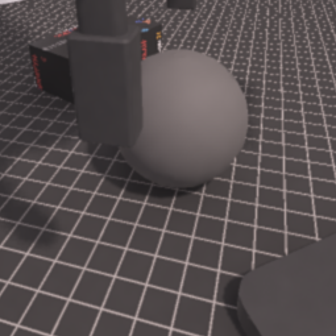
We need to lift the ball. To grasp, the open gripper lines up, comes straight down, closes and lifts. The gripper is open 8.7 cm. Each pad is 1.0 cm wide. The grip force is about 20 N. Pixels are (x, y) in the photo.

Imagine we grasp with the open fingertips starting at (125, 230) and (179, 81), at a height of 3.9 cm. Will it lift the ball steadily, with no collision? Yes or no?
No
